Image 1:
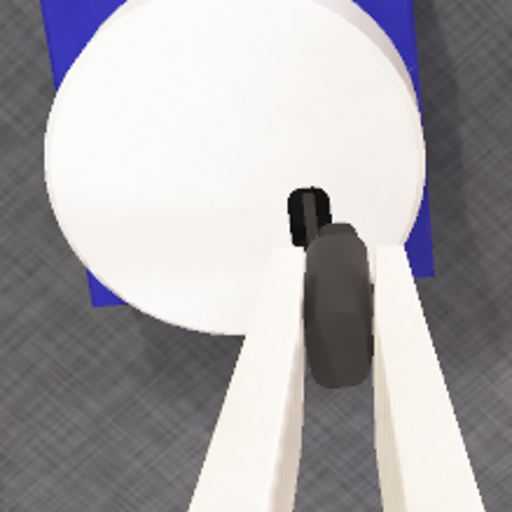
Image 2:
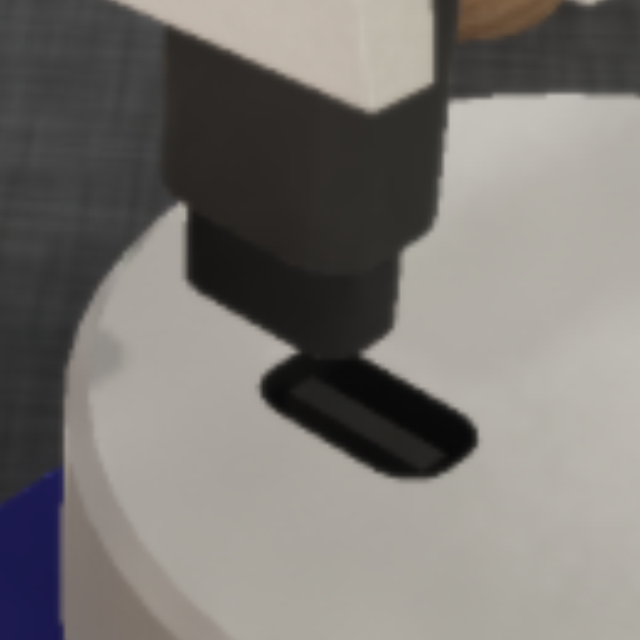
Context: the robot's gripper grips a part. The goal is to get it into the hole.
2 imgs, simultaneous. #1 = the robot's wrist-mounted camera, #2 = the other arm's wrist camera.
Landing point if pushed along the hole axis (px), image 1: (339, 228)
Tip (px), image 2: (287, 298)
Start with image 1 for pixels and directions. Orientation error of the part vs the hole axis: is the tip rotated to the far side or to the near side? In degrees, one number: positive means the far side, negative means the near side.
+1
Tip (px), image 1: (339, 254)
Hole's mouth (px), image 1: (310, 220)
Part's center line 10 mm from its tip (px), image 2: (299, 146)
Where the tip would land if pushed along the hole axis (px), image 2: (279, 432)
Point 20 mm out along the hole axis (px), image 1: (306, 277)
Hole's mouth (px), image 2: (367, 411)
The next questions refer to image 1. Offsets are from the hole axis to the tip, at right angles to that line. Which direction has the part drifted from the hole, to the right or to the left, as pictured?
It has drifted to the right.
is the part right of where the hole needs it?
yes
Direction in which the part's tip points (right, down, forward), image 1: [-0.03, -0.26, 0.96]
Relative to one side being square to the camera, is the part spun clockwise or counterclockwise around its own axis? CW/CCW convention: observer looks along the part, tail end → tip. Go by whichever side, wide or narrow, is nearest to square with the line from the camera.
Counterclockwise
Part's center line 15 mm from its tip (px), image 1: (338, 299)
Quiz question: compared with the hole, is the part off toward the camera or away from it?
Away from it
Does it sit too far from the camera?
Yes.
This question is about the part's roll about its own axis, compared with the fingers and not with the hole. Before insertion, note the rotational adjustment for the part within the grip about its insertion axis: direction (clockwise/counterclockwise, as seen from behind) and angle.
Clockwise, 6°
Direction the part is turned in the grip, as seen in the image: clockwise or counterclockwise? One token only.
counterclockwise
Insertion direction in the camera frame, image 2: [0.06, 0.85, 0.53]
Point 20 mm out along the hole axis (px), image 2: (390, 113)
